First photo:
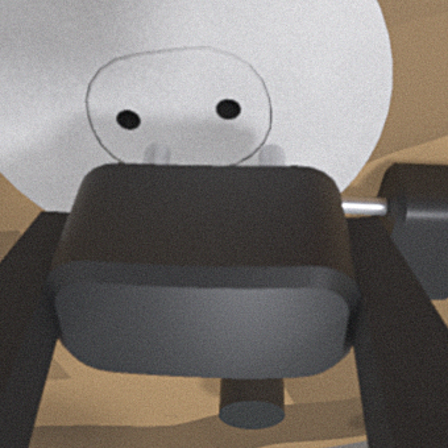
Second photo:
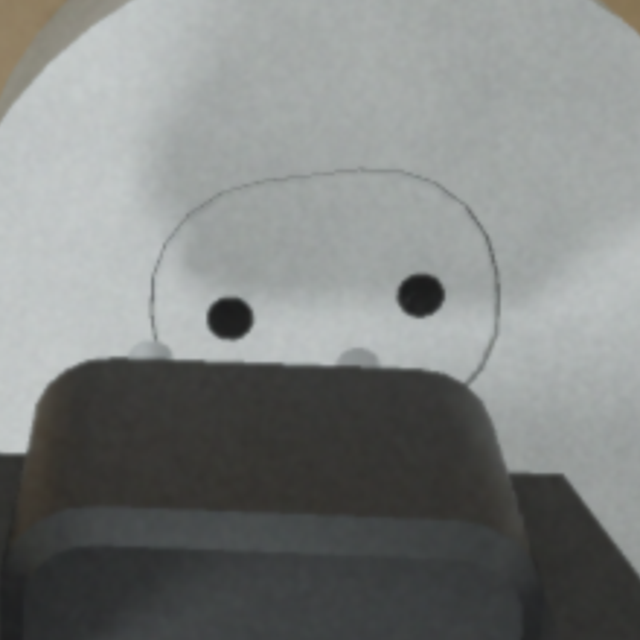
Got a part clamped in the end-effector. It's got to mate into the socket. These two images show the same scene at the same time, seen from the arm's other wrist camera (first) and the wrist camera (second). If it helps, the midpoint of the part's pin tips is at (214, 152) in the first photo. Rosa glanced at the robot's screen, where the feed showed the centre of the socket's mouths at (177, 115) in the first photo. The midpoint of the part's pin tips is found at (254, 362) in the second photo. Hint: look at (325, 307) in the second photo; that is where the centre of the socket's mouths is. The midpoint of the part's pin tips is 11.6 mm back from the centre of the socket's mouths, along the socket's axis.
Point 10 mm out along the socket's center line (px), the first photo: (171, 147)
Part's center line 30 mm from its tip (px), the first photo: (205, 280)
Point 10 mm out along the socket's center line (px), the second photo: (334, 352)
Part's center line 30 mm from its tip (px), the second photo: (264, 572)
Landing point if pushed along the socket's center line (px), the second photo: (248, 308)
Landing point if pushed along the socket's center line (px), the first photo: (218, 114)
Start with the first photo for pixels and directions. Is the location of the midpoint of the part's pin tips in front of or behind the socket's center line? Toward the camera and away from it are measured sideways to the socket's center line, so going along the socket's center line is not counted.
In front
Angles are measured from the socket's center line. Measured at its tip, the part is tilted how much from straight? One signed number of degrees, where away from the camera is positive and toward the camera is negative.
+4°
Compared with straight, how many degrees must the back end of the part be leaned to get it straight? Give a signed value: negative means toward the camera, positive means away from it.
+4°
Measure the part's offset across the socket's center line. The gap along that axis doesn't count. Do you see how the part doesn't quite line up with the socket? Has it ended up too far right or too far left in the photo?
It's ended up too far right.
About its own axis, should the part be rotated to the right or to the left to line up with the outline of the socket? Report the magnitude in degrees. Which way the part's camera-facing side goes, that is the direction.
Left, 9°
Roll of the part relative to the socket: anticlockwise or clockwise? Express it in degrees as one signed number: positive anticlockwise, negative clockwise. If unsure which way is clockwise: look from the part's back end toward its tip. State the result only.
-9
